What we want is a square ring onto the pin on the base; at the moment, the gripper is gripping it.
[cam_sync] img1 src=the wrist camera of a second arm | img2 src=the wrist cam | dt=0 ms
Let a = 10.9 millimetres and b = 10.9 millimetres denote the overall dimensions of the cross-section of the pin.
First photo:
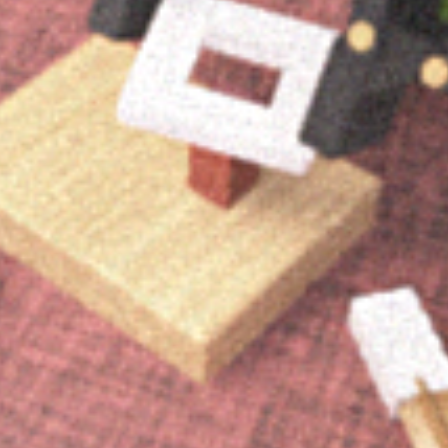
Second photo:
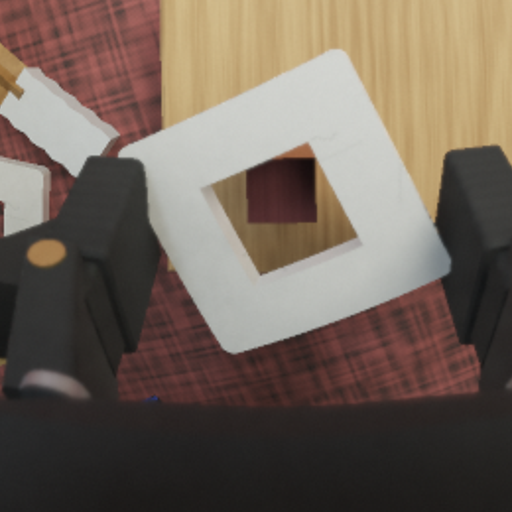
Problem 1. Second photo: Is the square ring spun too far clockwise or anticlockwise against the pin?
anticlockwise
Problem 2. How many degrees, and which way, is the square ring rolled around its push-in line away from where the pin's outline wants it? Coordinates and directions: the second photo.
25° counterclockwise.
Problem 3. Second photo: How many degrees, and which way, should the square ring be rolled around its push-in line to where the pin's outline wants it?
25° clockwise.
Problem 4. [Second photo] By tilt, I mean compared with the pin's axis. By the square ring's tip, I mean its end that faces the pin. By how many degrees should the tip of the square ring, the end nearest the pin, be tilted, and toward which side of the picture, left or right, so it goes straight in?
8° to the left
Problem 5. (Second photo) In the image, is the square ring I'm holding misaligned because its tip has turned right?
Yes
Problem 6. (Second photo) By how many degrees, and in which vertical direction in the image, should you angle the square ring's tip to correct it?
3° down
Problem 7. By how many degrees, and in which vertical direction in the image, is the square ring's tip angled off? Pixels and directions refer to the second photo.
3° up
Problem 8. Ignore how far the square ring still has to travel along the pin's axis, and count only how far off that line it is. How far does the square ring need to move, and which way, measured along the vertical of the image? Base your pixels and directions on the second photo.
2.1 mm toward the top
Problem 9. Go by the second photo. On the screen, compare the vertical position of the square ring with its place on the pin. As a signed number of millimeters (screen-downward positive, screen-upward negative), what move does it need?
-2.1 mm
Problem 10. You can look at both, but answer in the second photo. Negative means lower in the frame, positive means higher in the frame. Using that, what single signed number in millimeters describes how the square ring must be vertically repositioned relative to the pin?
+2.1 mm
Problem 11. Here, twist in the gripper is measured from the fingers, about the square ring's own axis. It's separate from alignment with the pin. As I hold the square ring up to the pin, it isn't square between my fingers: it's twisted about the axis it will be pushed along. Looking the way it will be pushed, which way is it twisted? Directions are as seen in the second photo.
Counterclockwise
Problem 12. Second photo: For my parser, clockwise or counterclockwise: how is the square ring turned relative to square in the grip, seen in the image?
counterclockwise
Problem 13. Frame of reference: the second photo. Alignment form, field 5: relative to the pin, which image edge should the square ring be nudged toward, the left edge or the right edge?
Left edge
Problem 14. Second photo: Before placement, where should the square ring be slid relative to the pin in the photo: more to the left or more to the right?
It should be slid more to the left.
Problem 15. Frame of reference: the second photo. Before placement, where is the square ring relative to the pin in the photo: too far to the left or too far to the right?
It's too far to the right.
